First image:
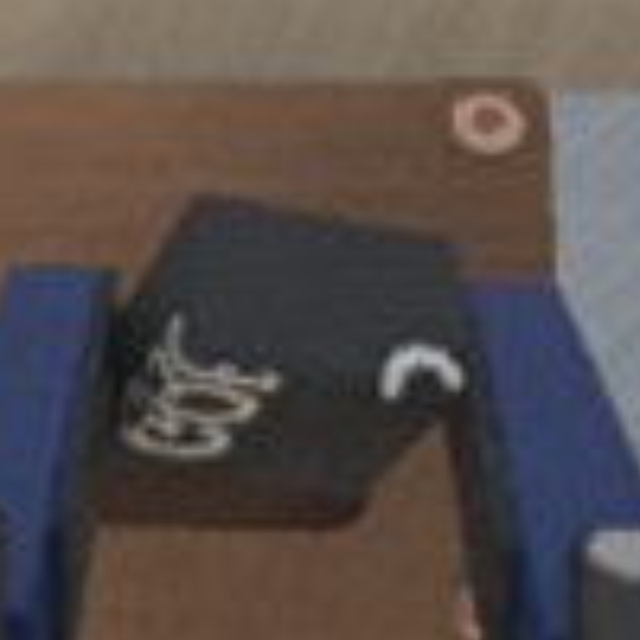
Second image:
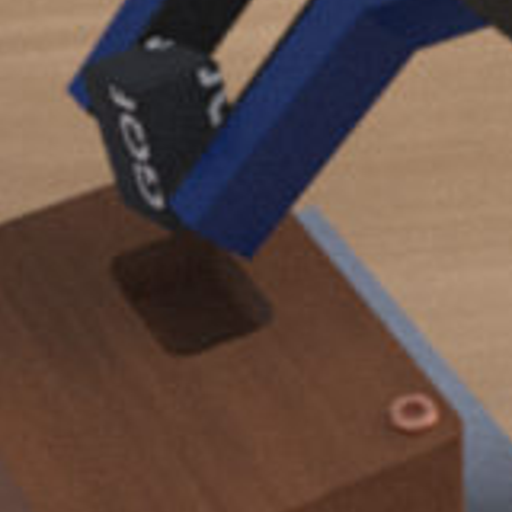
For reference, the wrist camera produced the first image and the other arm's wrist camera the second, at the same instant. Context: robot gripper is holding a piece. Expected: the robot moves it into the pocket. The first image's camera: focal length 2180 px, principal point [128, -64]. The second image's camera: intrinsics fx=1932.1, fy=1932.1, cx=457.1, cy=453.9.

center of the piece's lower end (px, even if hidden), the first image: [240, 402]
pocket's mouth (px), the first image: [223, 432]
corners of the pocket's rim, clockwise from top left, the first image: [86, 337], [373, 341], [370, 534], [67, 526]
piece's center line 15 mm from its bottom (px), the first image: [304, 323]
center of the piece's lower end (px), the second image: [189, 206]
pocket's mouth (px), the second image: [190, 290]
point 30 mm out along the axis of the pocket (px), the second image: [161, 114]
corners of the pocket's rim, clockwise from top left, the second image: [100, 261], [206, 221], [282, 320], [172, 364]
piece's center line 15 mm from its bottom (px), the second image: [157, 100]
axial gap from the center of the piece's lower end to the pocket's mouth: 11.9 mm
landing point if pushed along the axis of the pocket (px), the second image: [199, 272]
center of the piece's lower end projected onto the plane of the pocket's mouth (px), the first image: [254, 464]

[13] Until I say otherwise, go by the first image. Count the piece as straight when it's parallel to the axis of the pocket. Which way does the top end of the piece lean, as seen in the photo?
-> Right

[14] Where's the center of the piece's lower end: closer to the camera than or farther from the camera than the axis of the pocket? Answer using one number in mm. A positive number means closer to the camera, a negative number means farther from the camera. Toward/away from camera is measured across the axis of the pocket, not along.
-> +3.3

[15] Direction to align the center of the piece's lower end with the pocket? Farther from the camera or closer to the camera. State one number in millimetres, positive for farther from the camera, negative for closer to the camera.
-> +3.3

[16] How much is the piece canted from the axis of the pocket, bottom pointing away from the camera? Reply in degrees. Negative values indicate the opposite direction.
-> +6

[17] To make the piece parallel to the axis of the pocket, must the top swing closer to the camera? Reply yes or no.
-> no

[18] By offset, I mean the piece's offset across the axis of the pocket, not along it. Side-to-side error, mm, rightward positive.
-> 1.9 mm

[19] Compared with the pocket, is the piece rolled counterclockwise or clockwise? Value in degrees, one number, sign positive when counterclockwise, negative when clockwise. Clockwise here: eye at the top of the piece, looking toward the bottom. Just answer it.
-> +1

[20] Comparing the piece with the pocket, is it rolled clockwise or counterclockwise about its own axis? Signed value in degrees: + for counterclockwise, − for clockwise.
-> +1

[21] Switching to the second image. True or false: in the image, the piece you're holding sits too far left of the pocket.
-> False
